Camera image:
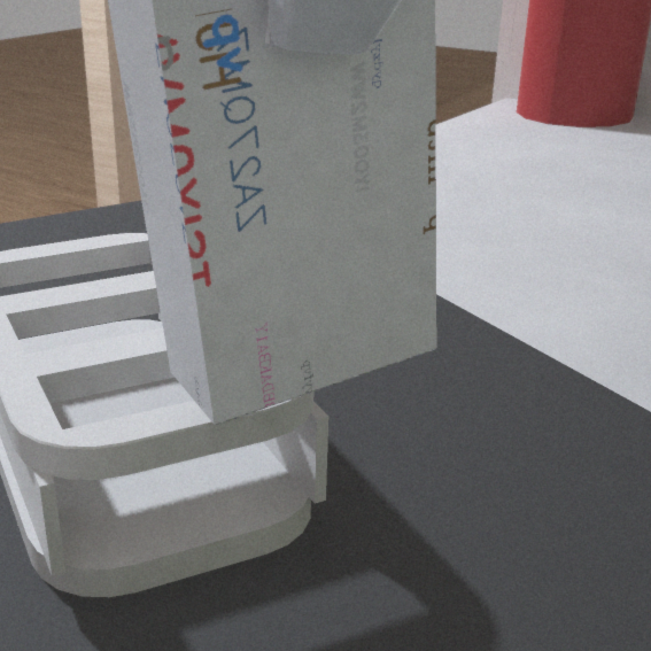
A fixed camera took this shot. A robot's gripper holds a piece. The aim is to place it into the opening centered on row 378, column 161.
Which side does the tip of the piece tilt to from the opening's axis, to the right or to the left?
right
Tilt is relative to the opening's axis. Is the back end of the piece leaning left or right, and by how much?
Left, 5°
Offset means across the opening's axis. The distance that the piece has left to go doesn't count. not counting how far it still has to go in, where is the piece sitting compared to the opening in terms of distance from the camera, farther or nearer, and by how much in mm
nearer, 18.6 mm
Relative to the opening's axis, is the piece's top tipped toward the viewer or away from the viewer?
toward
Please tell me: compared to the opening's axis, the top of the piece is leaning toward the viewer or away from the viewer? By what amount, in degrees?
2 degrees toward
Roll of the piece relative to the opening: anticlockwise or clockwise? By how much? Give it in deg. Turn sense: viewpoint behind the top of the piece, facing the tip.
1 degree anticlockwise
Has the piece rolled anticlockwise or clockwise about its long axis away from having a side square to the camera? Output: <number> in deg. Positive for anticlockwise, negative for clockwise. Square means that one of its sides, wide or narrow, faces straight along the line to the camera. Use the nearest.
+25
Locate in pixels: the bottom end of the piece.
(302, 363)
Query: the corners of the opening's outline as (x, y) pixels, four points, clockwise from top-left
(36, 376), (243, 335), (287, 379), (62, 429)
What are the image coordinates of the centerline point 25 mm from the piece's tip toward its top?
(293, 250)
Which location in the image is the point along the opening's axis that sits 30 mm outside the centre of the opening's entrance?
(153, 253)
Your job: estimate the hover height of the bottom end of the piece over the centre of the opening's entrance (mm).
12.7
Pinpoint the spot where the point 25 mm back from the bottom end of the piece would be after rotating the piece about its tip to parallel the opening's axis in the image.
(305, 247)
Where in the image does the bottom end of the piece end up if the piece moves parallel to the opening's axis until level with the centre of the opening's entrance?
(301, 417)
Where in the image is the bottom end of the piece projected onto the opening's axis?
(158, 327)
